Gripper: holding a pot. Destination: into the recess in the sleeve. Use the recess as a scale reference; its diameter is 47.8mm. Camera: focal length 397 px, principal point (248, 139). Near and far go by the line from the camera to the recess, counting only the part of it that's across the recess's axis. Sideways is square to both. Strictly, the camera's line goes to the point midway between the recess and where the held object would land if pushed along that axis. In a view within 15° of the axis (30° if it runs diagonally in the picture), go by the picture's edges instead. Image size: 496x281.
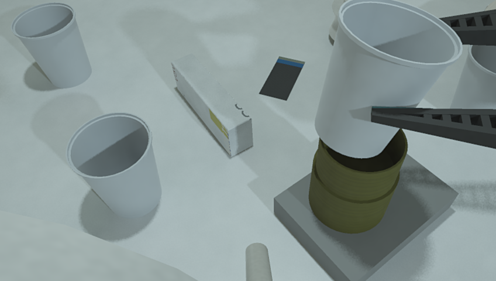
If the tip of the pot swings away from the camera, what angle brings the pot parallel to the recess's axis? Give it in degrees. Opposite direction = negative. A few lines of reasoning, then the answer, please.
Tip at (350, 130)
50 mm back along its center line: (384, 58)
If it were straight, that would be at (365, 63)
The difference has a component of 9.8 px further from the camera
At about 1.31 px/mm, that's 9.8 / 1.31 = 7.5 mm
Its top leans asin(7.5 / 50) = 9° that way, so its tip points nearer to the camera
So: 9
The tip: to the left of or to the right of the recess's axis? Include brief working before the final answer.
Tip at (350, 130), recess at (363, 138)
Gap along the axis ≈ 6.1 mm
Pushed straight in, it lands at (348, 137)
Its miss has a component of 14.6 px to the left
Scale that way ≈ 1.75 px/mm
Offset = 14.6 / 1.75 = 8.3 mm
So: Left
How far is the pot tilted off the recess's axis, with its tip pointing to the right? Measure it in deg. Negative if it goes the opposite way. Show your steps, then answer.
Tip at (350, 130)
50 mm back along its center line: (384, 58)
If it were straight, that would be at (365, 63)
The difference has a component of 17.6 px to the right
At about 2.12 px/mm, that's 17.6 / 2.12 = 8.3 mm
Its top leans asin(8.3 / 50) = 10° that way, so its tip points to the left
So: -10
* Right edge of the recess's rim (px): (405, 148)
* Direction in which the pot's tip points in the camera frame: [-0.16, 0.69, 0.71]
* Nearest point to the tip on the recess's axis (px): (365, 132)
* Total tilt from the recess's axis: 13 degrees
